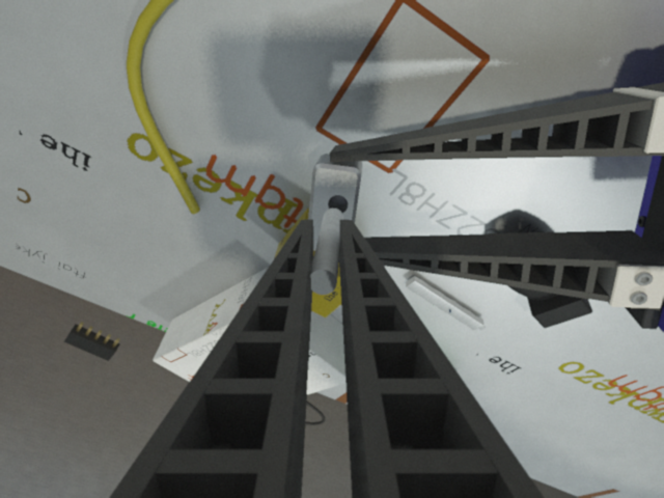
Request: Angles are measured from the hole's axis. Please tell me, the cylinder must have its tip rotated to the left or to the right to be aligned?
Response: To the right.
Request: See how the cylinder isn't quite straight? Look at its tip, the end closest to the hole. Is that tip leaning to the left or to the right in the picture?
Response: Left
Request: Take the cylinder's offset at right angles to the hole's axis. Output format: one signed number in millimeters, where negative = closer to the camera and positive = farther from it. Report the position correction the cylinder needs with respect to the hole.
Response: 1.9
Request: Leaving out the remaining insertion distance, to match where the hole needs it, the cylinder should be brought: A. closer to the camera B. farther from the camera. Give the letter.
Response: B
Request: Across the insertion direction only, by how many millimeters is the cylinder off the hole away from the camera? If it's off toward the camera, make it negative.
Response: -1.9 mm
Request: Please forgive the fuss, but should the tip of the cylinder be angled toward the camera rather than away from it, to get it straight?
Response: Yes
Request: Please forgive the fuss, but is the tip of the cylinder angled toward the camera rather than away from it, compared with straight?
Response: No
